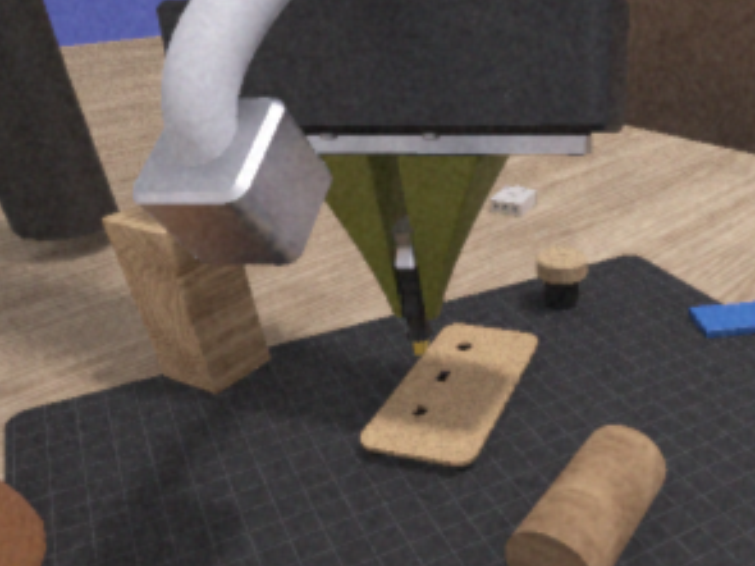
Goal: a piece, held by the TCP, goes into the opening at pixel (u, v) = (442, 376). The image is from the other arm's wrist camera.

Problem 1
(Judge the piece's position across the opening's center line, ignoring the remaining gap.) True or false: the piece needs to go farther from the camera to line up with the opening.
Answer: True
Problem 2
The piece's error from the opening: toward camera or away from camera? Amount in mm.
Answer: Toward camera, 12 mm.
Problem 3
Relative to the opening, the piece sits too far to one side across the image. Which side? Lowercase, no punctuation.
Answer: left
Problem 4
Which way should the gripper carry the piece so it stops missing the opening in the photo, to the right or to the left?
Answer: It should carry it to the right.
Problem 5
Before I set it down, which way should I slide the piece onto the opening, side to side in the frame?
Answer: Right
